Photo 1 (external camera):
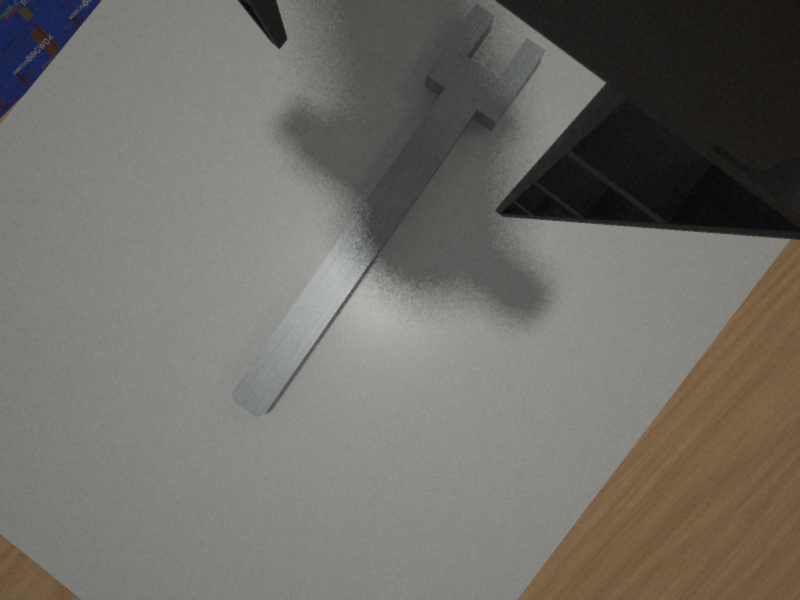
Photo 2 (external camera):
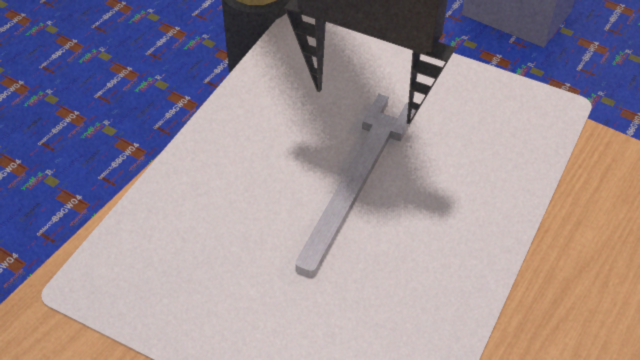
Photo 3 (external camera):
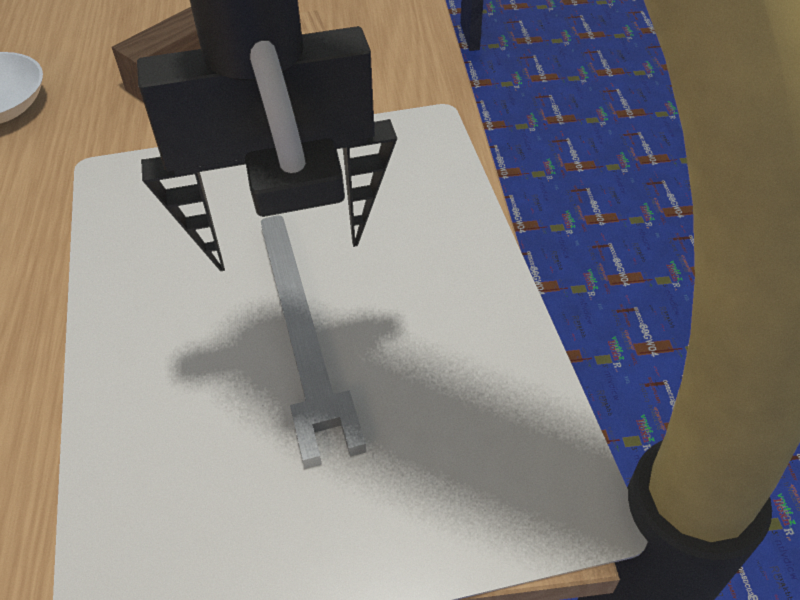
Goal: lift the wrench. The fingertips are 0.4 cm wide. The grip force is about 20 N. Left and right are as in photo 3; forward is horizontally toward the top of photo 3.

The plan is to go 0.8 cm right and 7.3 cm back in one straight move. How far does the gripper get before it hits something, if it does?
All the way
